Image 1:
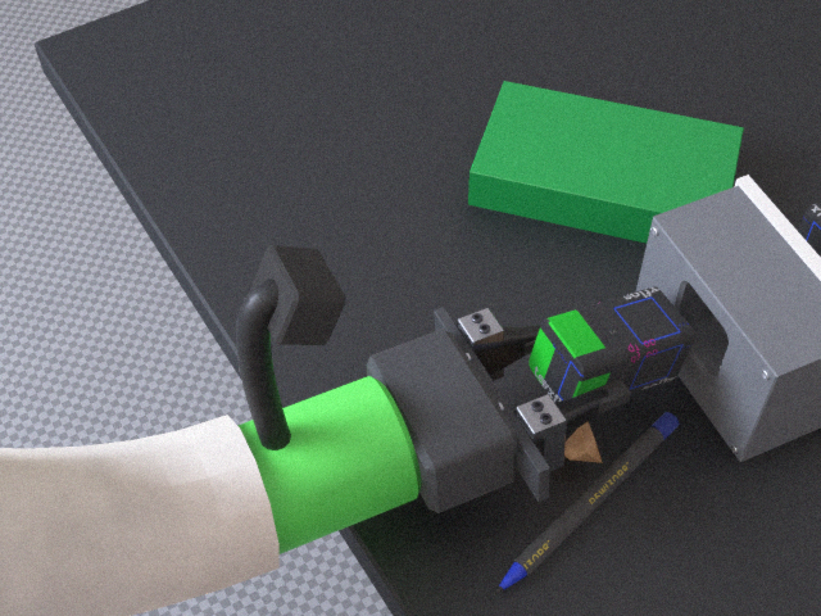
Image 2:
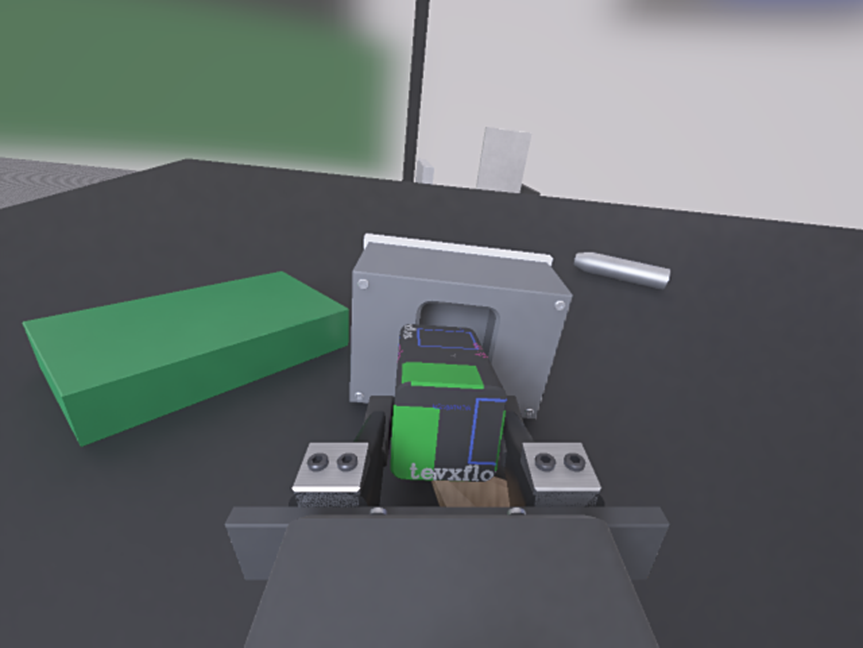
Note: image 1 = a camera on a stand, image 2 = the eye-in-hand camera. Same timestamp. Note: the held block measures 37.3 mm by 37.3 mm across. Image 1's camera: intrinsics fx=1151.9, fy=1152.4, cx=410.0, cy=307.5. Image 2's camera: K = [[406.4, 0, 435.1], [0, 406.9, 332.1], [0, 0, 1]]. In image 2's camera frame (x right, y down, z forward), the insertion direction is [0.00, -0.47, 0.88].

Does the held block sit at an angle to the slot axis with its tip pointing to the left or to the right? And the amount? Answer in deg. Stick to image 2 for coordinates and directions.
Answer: Left, 4.0°

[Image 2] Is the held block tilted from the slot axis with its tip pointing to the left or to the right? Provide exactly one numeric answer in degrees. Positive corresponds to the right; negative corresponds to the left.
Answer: -4.0

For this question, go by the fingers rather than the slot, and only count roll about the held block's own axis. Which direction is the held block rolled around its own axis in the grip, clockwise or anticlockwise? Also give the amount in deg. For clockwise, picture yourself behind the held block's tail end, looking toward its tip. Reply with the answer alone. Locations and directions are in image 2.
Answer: Clockwise, 5.0°

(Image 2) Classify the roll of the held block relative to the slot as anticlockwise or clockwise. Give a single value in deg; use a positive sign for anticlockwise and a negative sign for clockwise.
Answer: 1.5

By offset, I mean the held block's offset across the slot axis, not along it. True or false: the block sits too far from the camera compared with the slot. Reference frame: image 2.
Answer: True

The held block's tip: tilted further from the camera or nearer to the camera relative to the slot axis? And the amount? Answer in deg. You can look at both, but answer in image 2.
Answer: Further, 10.4°

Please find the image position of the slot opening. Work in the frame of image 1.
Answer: [698, 331]

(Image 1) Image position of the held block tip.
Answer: [665, 332]

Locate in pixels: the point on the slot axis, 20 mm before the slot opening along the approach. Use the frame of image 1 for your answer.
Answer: [664, 344]

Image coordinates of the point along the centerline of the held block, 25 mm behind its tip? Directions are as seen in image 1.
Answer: [625, 345]

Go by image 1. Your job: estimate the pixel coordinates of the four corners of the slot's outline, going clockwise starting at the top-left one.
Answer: [684, 280], [728, 336], [712, 381], [671, 326]

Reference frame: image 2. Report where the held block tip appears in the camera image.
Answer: [435, 361]

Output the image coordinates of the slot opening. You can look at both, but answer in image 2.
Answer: [454, 341]

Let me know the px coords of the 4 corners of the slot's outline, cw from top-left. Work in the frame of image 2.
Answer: [421, 303], [498, 311], [485, 375], [414, 368]

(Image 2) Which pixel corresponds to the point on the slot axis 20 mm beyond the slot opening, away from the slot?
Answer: [456, 361]

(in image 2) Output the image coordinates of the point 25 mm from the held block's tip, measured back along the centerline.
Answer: [439, 382]

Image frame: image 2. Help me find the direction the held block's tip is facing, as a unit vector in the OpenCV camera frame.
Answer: [-0.06, -0.30, 0.95]

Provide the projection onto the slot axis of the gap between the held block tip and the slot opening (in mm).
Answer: 12.4 mm

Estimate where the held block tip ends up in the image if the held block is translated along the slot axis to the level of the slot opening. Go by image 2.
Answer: [435, 348]

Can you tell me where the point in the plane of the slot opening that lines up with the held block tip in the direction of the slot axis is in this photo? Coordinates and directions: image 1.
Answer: [686, 324]

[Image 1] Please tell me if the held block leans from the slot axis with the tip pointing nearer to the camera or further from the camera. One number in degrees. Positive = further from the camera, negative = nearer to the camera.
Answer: 10.6

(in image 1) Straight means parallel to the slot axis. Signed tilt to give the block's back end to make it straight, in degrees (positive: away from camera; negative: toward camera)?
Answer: +10.6°
